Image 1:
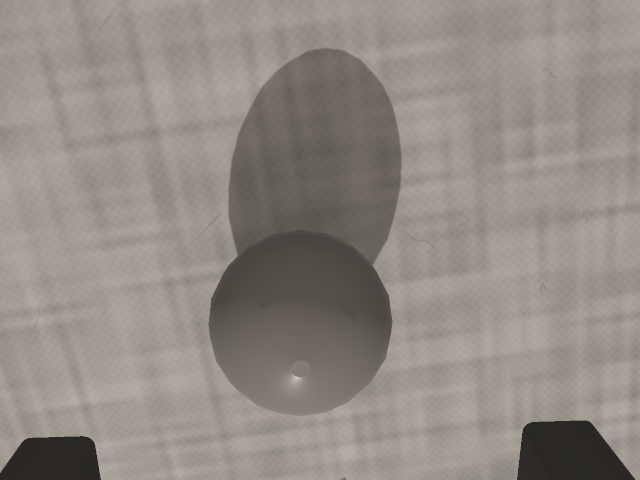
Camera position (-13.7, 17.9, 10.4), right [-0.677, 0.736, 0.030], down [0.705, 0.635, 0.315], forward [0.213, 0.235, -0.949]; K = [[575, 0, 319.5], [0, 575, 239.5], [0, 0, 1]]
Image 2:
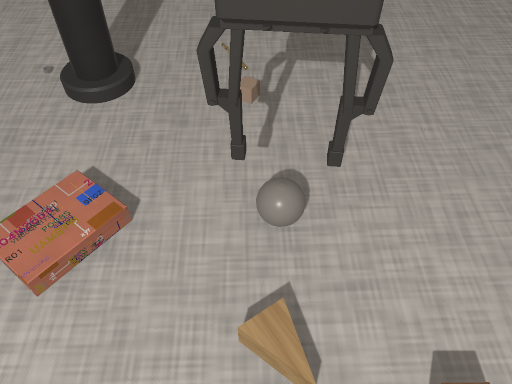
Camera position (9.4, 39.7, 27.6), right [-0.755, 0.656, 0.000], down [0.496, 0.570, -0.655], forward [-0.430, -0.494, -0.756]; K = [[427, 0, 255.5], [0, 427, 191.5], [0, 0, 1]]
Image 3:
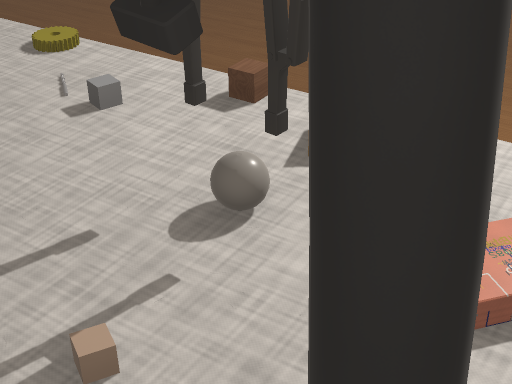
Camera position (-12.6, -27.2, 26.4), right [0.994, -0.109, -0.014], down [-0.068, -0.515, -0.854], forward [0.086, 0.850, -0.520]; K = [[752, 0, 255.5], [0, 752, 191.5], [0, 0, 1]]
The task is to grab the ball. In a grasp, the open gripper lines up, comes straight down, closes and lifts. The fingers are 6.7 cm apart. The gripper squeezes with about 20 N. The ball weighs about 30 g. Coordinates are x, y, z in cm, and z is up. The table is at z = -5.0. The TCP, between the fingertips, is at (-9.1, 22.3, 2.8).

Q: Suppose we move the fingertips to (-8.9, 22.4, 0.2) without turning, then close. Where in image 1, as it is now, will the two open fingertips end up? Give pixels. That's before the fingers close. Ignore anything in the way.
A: (142, 391) and (470, 381)

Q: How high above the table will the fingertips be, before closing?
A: 5.2 cm

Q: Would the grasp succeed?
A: No.

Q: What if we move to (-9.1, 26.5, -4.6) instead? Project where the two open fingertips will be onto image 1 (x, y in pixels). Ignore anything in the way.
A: (299, 374) and (521, 367)

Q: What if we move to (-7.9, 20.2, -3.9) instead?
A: (91, 280) and (343, 273)

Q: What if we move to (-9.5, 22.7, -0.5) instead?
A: (178, 362) and (490, 353)
